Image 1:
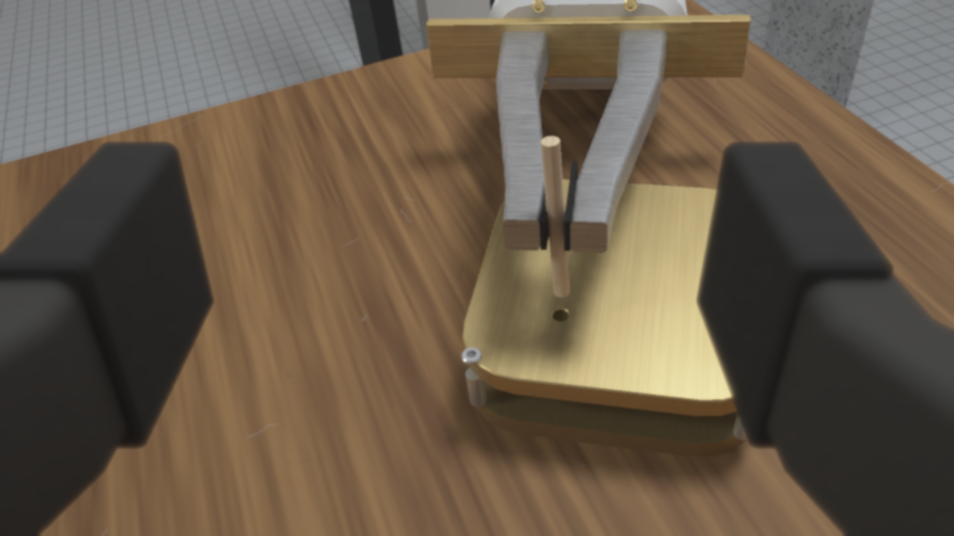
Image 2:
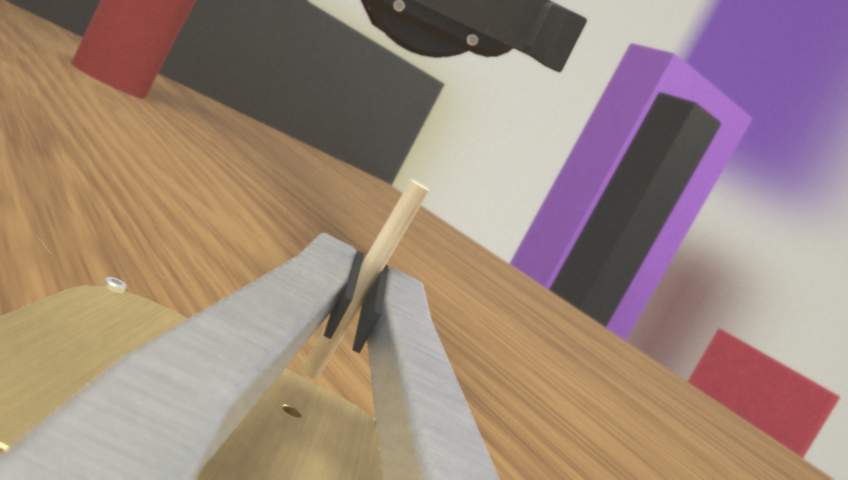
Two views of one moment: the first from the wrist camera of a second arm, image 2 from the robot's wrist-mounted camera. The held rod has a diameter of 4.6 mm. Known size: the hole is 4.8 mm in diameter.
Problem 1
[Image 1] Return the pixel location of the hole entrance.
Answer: [560, 314]
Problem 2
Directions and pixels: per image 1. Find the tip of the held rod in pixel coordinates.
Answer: [561, 291]
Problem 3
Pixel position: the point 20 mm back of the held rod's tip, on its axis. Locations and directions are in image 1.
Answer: [557, 235]
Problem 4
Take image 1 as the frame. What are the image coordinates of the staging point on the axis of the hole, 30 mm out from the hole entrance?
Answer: [558, 237]
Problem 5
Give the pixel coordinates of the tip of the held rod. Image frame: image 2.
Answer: [309, 372]
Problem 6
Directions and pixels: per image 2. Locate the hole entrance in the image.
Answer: [292, 411]
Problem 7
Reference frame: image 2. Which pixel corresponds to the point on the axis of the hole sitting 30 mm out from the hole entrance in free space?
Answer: [353, 295]
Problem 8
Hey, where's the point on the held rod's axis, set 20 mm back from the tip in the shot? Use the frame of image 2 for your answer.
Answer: [353, 298]
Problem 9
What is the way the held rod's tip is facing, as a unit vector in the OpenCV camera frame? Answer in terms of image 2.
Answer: [-0.51, 0.85, 0.16]
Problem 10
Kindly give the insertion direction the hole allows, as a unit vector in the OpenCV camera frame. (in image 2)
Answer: [-0.47, 0.88, 0.11]
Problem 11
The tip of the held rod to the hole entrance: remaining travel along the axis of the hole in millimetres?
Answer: 9.7 mm
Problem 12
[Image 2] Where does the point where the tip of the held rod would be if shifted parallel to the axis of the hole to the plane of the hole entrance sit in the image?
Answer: [290, 409]
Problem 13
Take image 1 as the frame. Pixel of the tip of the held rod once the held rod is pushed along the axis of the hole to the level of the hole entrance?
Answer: [562, 315]
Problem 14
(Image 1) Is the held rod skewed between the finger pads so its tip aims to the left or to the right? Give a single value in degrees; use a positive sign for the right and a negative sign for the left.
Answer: 2
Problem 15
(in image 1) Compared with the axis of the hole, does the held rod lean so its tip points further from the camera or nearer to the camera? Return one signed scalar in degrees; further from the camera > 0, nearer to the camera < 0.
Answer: -4
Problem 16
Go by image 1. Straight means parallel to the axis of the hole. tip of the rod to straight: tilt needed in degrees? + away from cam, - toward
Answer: +4°
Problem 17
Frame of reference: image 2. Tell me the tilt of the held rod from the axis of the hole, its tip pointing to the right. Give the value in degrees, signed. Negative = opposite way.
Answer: -3
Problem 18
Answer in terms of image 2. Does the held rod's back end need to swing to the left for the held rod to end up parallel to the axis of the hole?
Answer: yes
